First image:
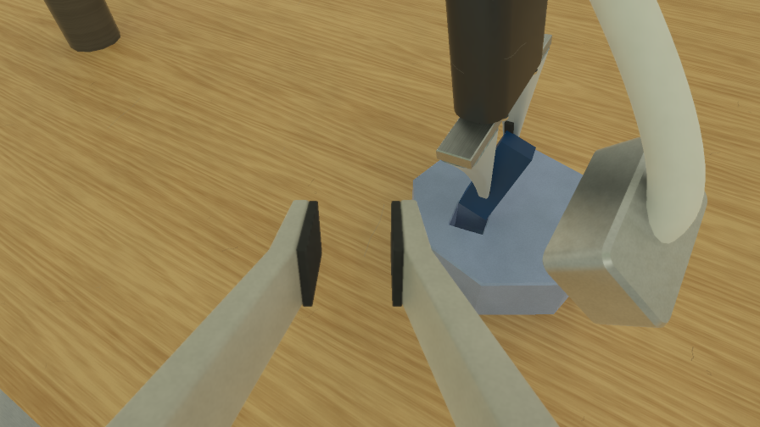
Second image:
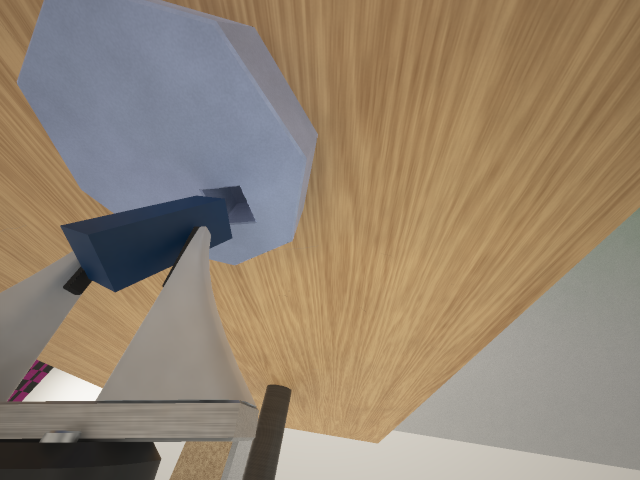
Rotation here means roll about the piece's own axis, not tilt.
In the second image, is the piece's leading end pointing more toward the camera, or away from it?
away
